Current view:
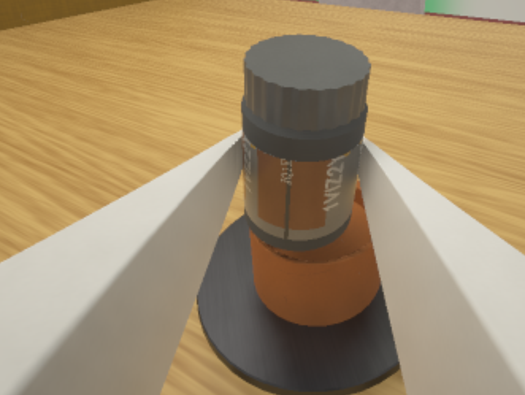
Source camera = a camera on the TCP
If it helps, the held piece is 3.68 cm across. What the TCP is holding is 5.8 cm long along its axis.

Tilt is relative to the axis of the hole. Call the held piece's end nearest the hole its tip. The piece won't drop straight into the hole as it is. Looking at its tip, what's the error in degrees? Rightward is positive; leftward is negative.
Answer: -4°

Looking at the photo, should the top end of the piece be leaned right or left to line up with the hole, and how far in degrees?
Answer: Left, 4°

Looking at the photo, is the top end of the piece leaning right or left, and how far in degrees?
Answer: Right, 4°

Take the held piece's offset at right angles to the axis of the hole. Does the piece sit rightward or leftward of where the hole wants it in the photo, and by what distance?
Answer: Leftward, 7.0 mm

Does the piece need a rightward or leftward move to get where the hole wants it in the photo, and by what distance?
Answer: Rightward, 7.0 mm

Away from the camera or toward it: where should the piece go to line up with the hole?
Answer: Away from it

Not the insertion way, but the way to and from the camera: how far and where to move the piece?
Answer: 10.1 mm farther from the camera

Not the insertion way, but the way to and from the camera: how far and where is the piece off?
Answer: 10.1 mm too close to the camera

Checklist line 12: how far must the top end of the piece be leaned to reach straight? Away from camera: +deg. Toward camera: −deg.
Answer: 7°

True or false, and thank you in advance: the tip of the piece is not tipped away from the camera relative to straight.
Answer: False

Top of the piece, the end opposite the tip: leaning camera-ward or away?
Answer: Camera-ward
